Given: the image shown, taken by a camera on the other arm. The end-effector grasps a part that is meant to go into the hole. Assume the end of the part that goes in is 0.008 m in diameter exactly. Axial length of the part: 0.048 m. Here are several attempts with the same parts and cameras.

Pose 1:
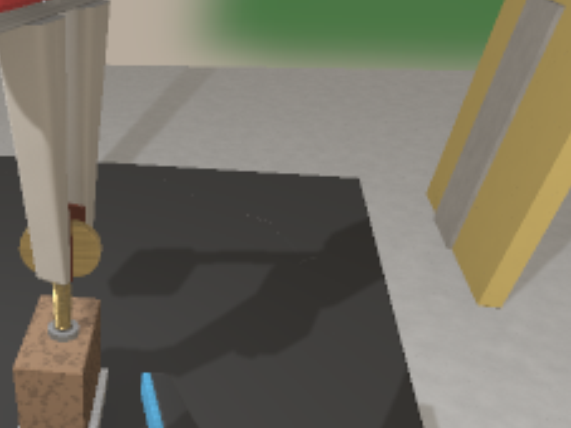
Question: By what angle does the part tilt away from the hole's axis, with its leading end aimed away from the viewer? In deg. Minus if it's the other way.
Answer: 0

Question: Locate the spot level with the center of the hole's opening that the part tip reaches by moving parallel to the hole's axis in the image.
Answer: (63, 326)

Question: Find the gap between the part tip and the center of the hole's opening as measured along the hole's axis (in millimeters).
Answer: 0.8

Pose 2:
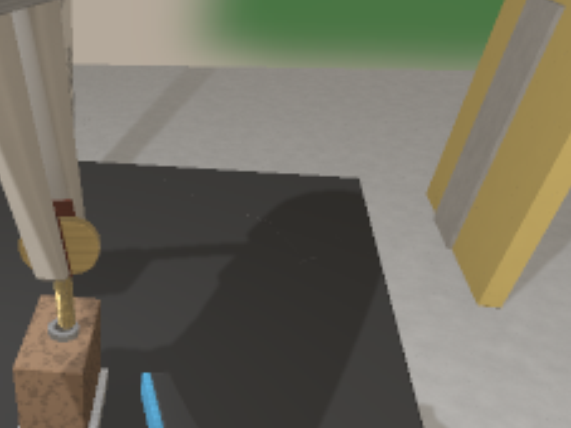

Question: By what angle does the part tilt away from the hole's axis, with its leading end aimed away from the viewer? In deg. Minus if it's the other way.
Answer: -2

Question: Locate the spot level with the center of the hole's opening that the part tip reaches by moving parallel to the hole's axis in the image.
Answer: (67, 326)

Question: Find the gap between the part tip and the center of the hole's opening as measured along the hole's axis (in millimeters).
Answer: 1.3

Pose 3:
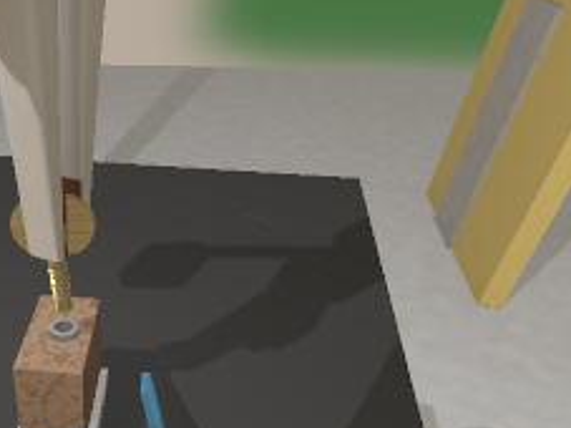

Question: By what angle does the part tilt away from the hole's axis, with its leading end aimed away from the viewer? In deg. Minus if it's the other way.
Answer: -3

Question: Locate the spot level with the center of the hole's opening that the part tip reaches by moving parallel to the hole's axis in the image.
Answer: (64, 331)

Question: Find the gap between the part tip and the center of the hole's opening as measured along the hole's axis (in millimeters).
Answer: 11.8

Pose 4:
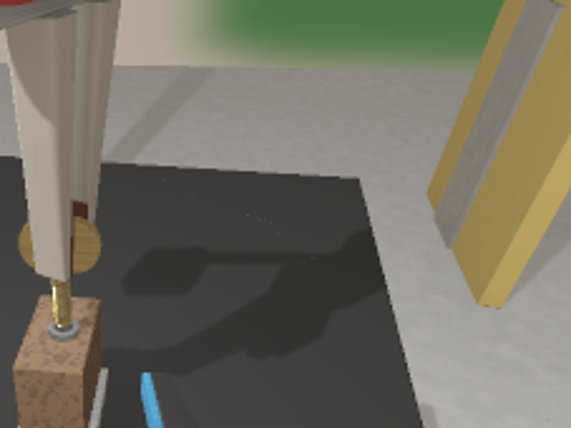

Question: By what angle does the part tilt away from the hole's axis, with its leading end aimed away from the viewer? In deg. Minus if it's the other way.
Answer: 0

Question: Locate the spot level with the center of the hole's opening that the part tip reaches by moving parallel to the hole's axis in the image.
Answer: (63, 326)

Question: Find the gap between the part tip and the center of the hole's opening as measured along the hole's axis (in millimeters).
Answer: 2.7

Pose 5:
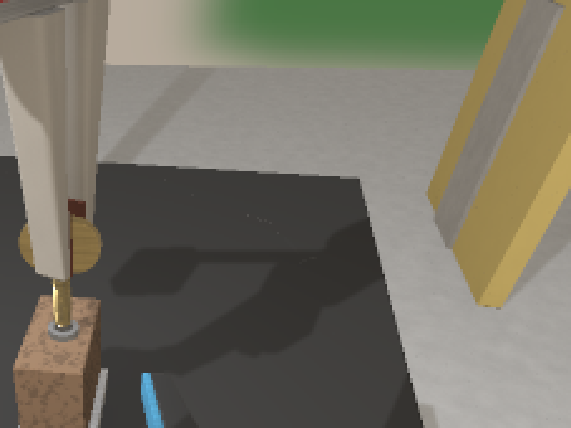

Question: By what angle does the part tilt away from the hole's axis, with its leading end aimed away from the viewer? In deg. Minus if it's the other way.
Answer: 0

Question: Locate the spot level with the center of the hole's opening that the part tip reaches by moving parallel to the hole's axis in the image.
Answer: (63, 326)

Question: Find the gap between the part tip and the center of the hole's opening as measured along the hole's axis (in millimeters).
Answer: 2.7

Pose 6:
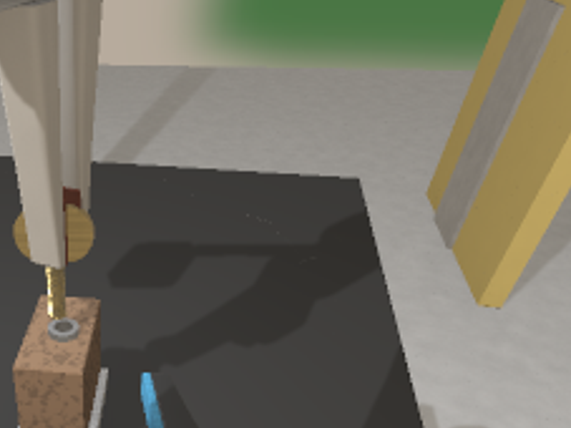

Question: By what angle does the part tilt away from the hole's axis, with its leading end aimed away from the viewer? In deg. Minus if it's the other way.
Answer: -8

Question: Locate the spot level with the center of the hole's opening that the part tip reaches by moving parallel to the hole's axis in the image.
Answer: (58, 324)

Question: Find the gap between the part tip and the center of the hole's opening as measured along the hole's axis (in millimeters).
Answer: 4.4

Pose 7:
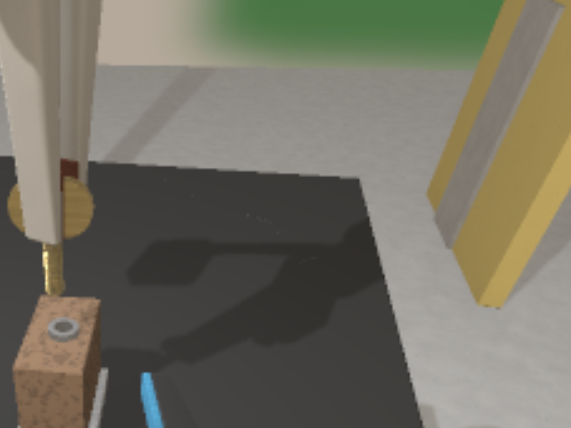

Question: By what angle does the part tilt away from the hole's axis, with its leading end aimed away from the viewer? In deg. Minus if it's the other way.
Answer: 0

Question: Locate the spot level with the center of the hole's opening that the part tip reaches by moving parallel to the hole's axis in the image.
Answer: (56, 324)

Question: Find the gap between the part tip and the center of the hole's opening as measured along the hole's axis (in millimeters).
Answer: 17.4
